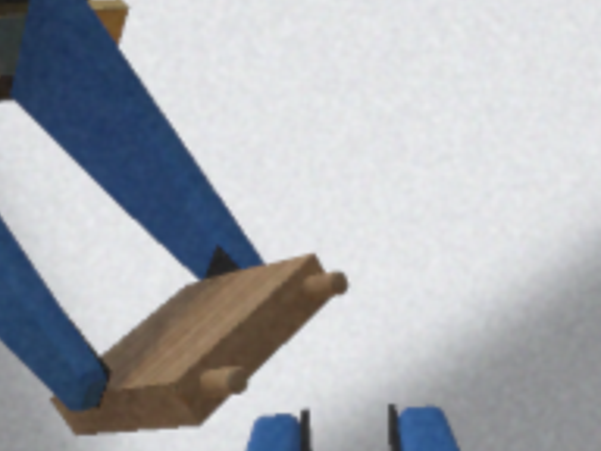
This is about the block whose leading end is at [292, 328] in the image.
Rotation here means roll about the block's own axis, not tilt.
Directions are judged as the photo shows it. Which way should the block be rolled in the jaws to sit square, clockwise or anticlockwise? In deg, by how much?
Clockwise, 20 degrees
